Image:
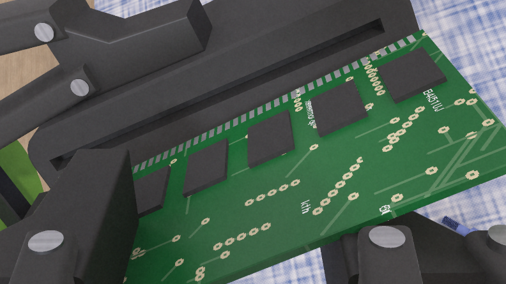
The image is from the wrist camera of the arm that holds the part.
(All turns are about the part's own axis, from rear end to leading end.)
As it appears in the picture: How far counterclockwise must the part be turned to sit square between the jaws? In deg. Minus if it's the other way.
-26
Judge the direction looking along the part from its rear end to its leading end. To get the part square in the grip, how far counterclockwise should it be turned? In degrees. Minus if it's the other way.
-26
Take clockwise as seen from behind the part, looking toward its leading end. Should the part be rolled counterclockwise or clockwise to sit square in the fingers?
clockwise
